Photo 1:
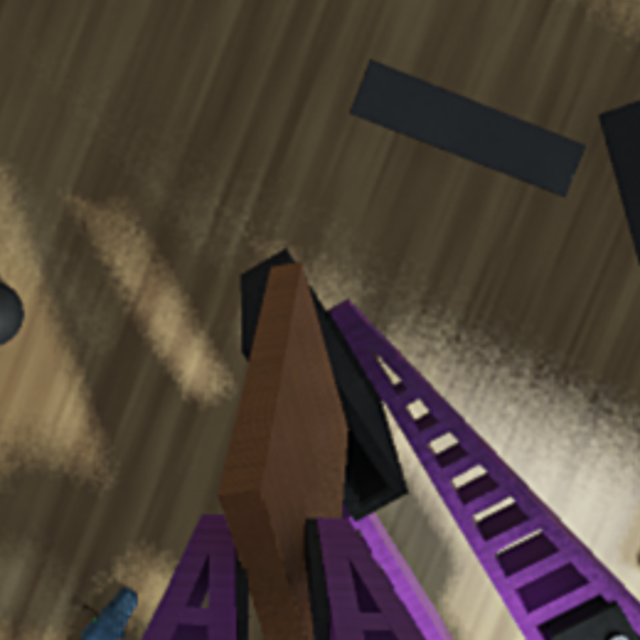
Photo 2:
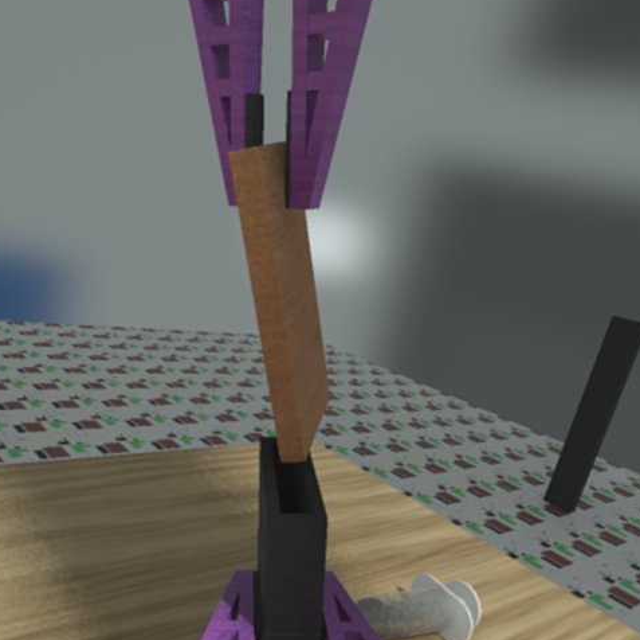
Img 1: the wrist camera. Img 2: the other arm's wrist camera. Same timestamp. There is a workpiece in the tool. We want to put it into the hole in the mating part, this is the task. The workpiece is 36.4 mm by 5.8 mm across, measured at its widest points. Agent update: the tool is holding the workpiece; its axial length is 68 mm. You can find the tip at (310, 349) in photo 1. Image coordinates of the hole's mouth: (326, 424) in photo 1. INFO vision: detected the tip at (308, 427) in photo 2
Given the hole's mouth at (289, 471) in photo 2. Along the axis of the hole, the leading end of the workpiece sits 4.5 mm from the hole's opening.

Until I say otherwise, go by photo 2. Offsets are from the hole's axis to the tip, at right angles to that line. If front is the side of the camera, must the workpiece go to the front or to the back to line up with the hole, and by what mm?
To the front, 17.3 mm.

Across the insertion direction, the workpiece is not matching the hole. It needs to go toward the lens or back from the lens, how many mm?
Toward the lens, 17.3 mm.

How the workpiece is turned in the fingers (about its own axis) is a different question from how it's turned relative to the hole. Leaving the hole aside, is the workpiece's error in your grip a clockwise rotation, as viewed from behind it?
No

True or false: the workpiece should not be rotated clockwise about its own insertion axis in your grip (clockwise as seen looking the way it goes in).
False

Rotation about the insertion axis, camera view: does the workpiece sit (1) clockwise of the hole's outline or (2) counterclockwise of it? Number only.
1

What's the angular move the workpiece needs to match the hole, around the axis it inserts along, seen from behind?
17 degrees counterclockwise

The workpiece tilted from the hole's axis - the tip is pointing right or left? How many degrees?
10 degrees right

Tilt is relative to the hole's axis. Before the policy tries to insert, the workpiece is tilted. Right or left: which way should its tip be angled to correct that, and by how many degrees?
Left, 10 degrees

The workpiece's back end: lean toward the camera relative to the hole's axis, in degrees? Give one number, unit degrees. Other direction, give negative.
3

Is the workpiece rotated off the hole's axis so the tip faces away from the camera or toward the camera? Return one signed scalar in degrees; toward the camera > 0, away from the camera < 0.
-3

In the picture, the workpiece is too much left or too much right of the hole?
Too much right

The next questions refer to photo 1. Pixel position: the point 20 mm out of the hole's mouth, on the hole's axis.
(335, 474)

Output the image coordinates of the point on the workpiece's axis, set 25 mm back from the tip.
(300, 424)

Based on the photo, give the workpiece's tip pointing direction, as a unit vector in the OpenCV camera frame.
[0.14, -0.38, 0.92]

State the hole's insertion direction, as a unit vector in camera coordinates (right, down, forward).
[0.01, -0.26, 0.97]

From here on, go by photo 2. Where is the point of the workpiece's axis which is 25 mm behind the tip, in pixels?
(294, 334)

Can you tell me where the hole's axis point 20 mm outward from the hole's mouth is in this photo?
(292, 390)

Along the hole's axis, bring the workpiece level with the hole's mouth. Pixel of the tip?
(307, 443)

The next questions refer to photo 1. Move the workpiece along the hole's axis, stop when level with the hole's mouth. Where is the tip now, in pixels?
(309, 340)

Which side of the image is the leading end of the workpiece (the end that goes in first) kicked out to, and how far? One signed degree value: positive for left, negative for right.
-9°

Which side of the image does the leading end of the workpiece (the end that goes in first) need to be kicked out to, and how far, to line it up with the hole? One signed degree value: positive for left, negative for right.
9°
